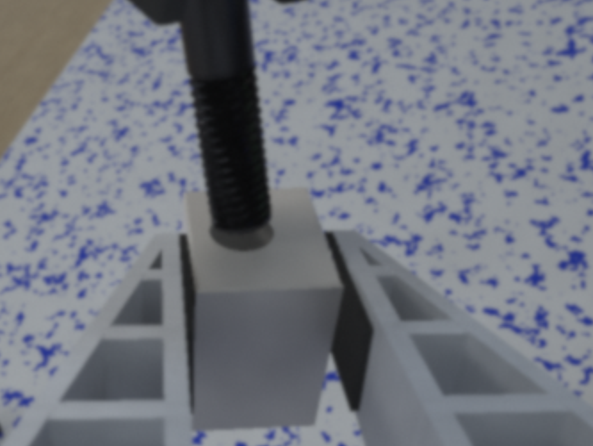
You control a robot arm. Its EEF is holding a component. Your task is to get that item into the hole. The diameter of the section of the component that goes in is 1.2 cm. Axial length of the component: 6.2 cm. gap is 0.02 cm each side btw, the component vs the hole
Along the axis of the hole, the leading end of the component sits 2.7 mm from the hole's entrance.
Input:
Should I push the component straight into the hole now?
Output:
No. Tilt the component's tail end 11 deg to the right and 6 deg toward the viewer, pivoting on its tip. Then guide it straight in.

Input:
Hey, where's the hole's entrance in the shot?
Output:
(241, 231)

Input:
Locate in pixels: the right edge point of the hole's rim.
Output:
(274, 233)

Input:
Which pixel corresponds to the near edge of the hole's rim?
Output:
(239, 251)

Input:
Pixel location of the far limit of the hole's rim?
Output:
(243, 213)

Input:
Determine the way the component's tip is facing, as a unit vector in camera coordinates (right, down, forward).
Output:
[0.18, 0.81, 0.56]

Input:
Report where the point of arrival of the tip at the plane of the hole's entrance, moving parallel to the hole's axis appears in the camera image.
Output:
(240, 231)
